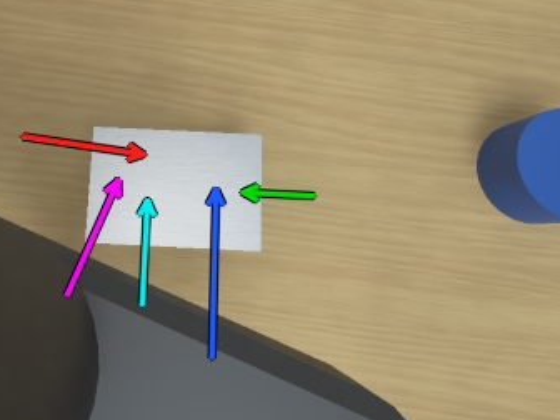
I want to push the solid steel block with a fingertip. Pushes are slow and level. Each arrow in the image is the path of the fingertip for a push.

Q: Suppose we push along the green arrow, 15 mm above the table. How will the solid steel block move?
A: It slides along with almost no turn.

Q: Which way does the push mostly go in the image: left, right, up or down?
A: left

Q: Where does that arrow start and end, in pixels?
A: From [313, 195] to [243, 192]
